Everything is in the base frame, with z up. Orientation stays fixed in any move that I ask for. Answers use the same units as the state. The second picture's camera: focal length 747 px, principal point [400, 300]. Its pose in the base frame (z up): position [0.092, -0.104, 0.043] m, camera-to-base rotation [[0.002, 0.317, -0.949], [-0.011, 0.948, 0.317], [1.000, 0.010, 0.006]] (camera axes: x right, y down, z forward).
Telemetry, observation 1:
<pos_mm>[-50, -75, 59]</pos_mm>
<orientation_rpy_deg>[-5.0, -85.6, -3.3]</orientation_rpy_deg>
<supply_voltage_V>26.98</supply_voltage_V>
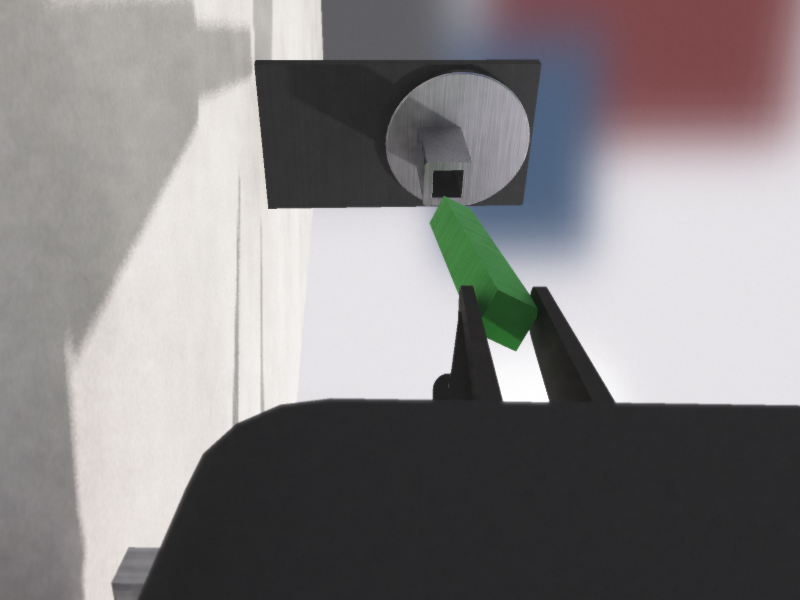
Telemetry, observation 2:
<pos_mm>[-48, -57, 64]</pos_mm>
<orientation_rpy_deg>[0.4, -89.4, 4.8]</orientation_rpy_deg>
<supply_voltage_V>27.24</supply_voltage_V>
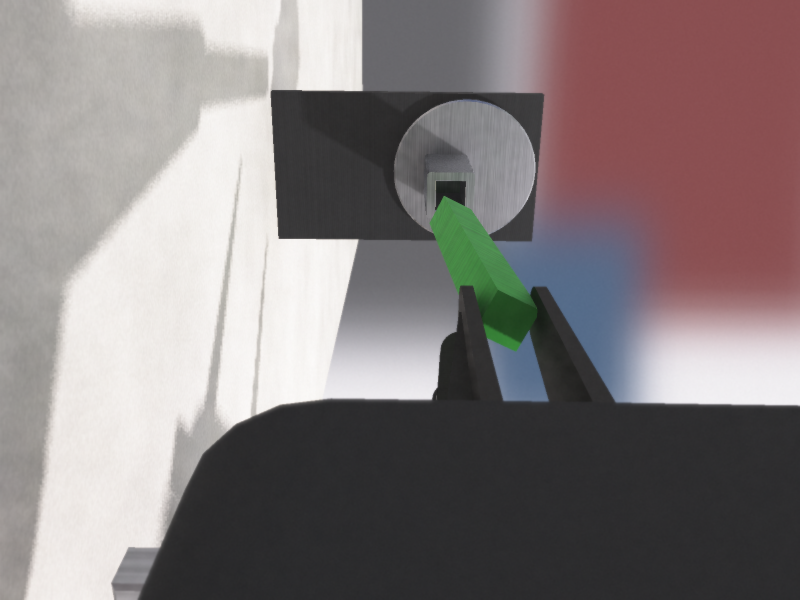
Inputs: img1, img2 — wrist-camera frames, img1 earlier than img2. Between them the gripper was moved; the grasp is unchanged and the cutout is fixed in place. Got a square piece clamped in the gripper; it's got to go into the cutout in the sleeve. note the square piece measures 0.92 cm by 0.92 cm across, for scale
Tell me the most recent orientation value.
[0.4, -89.4, 4.8]
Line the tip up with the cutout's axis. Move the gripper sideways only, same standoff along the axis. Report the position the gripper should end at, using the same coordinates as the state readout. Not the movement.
[-48, -59, 65]
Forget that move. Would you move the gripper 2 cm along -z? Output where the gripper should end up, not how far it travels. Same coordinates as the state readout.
[-48, -57, 44]
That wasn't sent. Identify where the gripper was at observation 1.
[-50, -75, 59]
